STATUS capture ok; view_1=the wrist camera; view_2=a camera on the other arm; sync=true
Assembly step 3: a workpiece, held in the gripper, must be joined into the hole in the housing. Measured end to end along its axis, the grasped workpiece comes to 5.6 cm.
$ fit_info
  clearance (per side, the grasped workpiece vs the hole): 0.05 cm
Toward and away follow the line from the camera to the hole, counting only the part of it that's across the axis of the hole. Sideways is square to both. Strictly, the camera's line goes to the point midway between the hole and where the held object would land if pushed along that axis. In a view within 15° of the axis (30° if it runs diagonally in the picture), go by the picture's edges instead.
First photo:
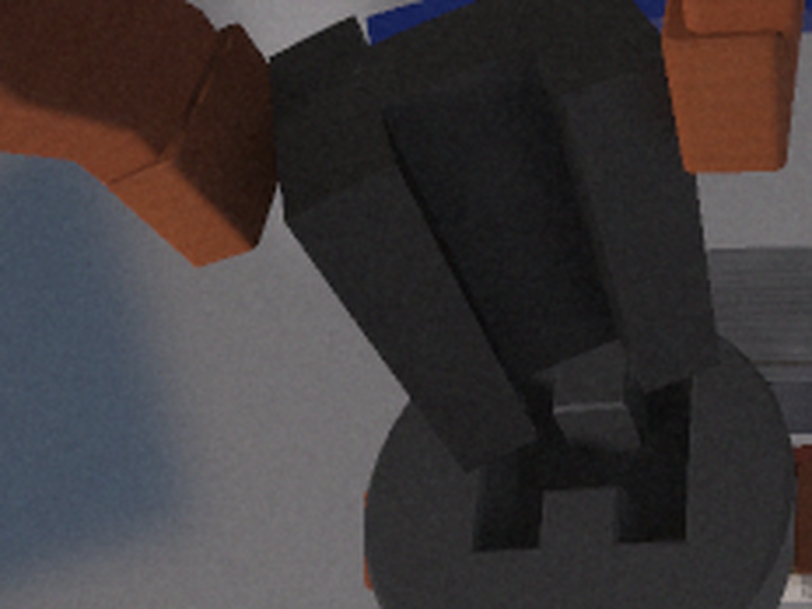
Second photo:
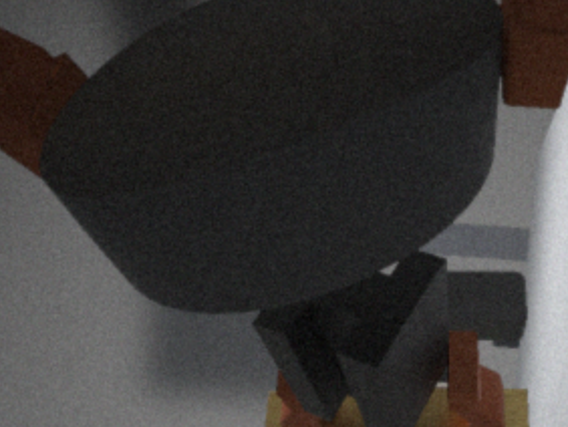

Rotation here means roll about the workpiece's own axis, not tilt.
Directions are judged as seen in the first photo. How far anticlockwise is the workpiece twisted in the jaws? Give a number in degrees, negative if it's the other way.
24
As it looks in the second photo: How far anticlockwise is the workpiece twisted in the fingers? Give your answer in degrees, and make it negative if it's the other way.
-24
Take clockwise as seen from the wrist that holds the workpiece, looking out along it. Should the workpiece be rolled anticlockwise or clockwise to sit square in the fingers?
clockwise
